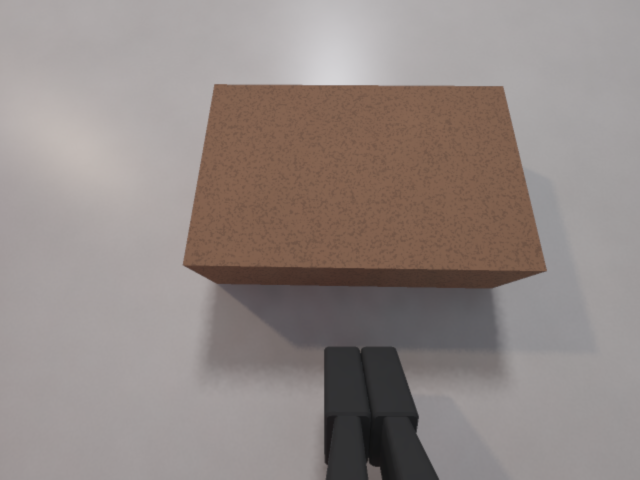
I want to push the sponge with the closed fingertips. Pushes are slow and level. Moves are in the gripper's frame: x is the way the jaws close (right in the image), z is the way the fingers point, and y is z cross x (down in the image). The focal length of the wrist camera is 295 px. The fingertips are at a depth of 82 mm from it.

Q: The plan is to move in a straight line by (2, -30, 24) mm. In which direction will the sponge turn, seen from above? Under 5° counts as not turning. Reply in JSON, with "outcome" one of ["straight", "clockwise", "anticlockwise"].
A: {"outcome": "straight"}

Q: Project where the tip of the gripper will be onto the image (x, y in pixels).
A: (360, 239)
